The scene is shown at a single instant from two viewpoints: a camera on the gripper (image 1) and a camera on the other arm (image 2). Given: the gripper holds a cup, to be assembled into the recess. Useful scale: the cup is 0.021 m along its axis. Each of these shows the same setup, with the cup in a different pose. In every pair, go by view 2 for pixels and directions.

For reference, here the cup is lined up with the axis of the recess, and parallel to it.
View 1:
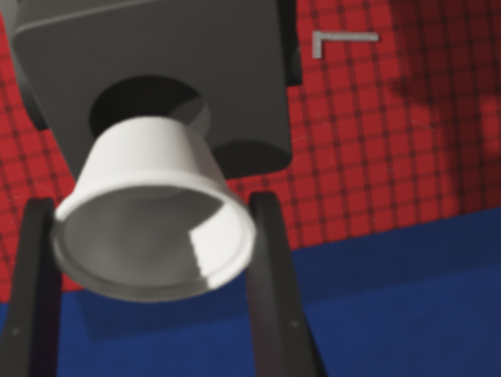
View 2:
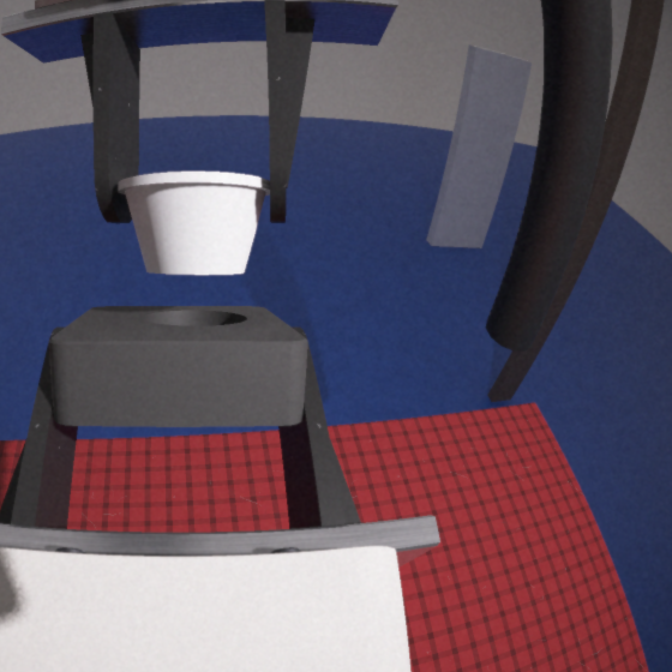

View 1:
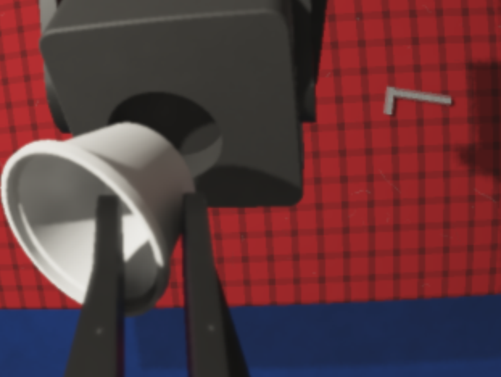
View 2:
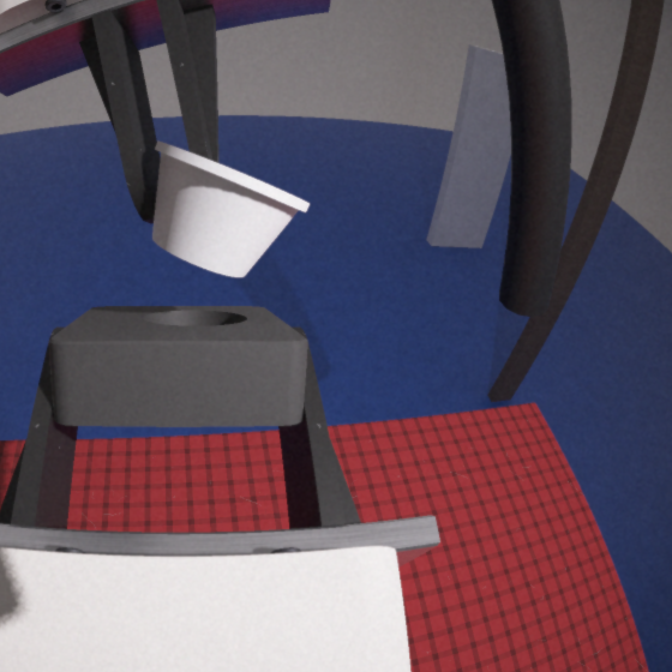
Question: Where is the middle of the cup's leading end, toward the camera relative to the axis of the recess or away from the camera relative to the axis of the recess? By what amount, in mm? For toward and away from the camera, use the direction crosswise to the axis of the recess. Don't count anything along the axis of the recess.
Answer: toward, 3.2 mm

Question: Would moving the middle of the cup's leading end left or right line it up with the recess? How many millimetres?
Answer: left, 0.9 mm

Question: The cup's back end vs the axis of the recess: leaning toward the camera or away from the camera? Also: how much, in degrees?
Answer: toward, 11°

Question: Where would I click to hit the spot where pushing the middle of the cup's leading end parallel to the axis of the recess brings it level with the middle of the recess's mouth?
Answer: [198, 319]

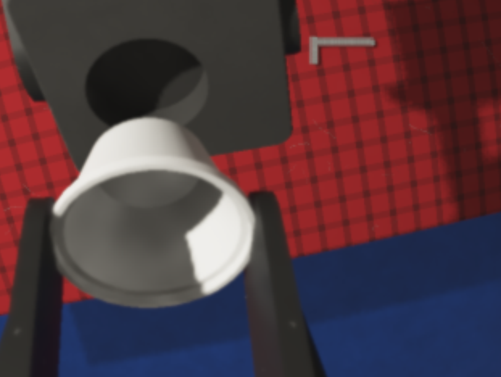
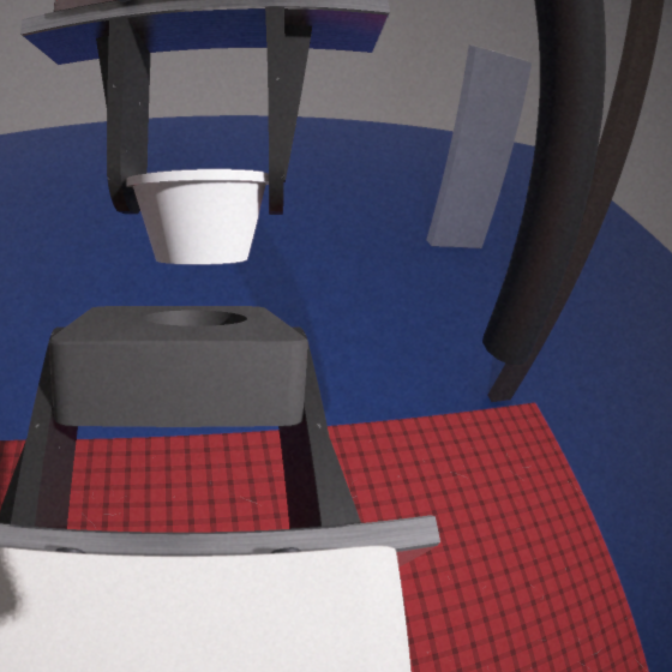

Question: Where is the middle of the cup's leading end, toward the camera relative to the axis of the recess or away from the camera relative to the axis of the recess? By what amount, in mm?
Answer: away, 7.8 mm

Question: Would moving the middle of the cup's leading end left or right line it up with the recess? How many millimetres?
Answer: left, 1.5 mm

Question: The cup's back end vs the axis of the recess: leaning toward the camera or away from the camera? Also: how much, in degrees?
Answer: toward, 4°

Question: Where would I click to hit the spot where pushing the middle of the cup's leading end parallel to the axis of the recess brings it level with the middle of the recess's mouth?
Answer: [201, 312]
